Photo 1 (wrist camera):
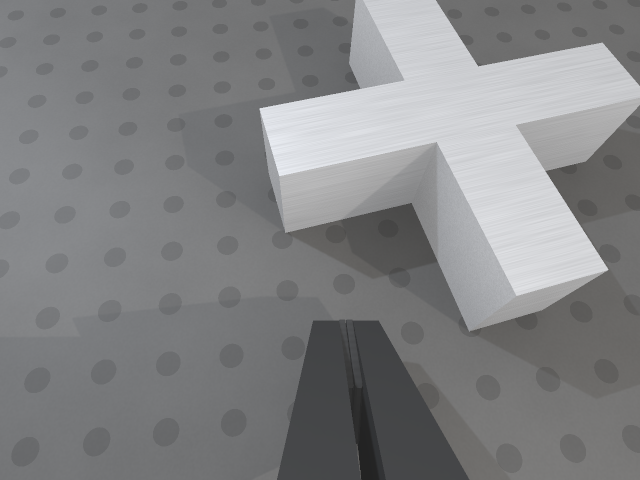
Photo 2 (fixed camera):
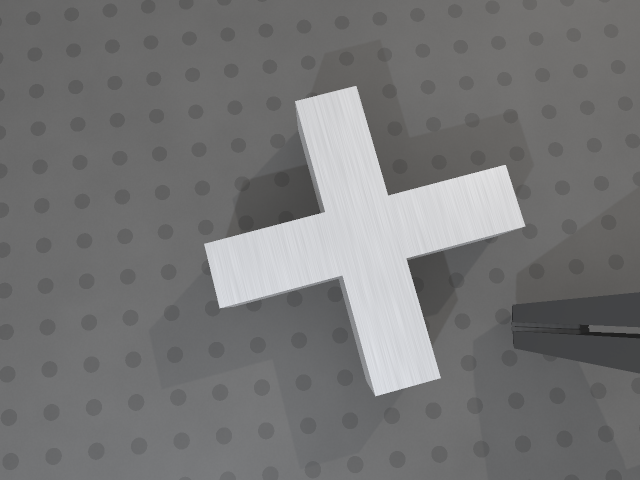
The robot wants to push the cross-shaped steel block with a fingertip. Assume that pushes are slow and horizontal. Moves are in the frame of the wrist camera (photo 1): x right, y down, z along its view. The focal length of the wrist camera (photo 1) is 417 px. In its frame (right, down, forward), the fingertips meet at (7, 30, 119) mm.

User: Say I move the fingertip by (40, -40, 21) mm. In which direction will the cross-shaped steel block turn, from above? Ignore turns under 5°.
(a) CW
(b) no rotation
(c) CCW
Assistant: c

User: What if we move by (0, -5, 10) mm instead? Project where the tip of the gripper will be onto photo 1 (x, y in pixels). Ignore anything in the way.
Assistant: (342, 321)
